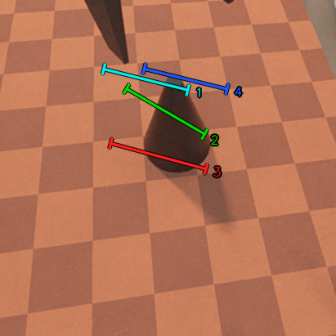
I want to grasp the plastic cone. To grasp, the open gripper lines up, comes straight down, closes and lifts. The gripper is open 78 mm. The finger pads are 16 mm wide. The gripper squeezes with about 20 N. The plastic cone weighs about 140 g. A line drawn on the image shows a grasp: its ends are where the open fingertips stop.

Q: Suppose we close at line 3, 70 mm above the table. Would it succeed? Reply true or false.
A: false
